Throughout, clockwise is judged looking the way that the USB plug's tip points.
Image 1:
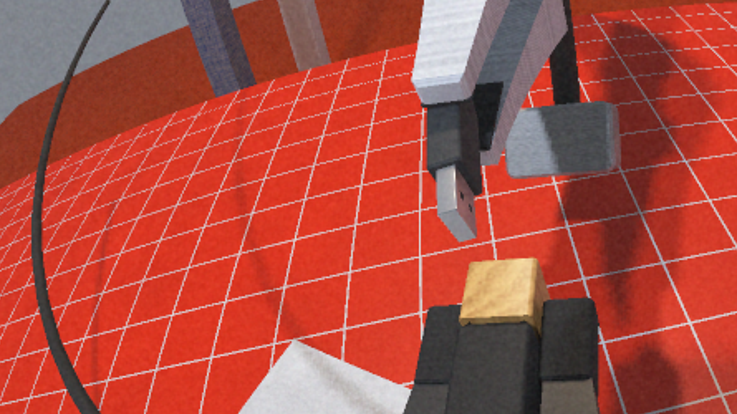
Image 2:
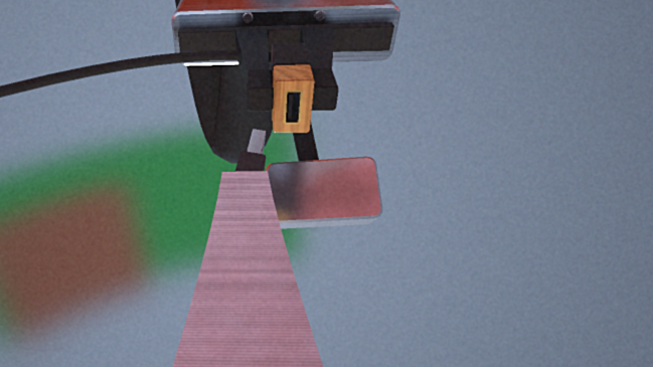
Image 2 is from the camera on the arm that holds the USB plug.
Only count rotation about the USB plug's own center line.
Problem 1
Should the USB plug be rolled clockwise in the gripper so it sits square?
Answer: No
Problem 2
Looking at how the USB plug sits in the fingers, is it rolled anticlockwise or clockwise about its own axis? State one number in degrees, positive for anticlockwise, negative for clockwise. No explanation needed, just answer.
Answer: -4
